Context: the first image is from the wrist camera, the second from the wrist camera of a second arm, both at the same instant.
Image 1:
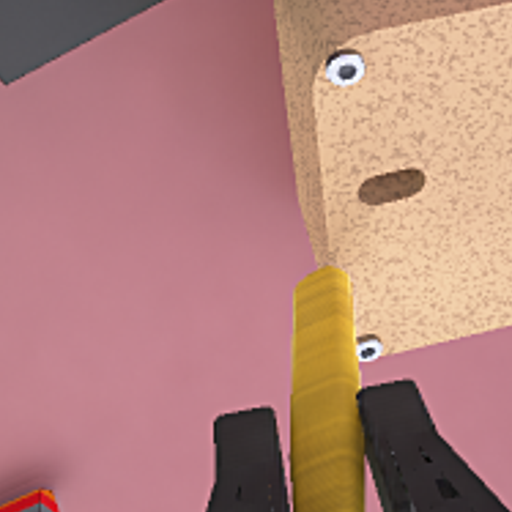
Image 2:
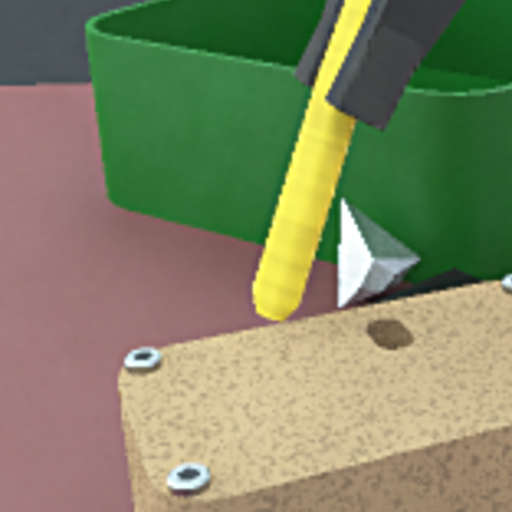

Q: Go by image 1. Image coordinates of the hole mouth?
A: [391, 186]

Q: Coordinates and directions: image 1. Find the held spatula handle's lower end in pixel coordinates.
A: [321, 278]

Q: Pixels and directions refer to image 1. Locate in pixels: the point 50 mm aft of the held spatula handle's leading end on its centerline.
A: [328, 468]

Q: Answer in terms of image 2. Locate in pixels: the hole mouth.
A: [389, 333]

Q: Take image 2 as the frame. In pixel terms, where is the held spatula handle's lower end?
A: [270, 316]

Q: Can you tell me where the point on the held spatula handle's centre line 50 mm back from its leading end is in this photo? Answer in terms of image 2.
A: [345, 69]

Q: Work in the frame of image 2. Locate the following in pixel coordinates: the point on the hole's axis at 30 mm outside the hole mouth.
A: [385, 187]

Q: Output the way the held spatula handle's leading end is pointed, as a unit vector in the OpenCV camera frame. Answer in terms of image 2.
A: [-0.30, 0.95, 0.06]

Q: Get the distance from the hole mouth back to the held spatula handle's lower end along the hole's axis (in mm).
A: 1.0 mm

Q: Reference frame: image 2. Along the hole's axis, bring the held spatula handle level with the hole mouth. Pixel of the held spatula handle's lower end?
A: [270, 320]

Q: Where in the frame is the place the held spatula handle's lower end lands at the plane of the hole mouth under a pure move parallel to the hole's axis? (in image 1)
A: [320, 273]

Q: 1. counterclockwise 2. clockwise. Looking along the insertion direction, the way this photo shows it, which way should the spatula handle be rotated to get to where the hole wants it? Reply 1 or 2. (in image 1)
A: 2

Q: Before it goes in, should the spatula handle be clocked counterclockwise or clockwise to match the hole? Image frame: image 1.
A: clockwise

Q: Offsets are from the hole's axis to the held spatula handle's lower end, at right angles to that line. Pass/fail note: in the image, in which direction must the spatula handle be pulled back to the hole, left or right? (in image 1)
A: Right

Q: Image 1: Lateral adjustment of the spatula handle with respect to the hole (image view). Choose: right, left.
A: Right

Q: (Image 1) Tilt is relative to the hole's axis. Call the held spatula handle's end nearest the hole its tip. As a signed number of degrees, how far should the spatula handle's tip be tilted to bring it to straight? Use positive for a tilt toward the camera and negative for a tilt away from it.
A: +26°

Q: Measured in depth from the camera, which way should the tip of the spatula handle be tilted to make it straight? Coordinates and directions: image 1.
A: Toward the camera

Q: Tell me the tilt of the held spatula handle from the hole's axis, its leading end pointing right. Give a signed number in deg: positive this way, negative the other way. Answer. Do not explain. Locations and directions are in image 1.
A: 6

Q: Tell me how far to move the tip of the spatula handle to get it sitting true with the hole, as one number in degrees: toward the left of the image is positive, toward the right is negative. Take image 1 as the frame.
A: 6°

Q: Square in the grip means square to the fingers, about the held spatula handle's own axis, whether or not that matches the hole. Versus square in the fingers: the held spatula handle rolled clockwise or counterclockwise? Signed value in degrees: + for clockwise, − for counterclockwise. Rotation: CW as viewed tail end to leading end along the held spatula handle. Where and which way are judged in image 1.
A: -19

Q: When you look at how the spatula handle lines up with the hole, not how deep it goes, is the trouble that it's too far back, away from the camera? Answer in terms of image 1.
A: Yes

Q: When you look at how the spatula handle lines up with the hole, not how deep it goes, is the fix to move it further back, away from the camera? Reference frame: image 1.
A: No

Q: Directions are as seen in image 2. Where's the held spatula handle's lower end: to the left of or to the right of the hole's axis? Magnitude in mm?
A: Left, 22.7 mm

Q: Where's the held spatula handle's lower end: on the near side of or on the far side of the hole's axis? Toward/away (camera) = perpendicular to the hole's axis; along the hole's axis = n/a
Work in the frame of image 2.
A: Far side

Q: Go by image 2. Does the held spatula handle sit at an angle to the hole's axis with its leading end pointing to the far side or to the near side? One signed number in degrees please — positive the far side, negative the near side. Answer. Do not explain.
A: -17

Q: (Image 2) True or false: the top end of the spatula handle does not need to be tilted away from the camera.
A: True
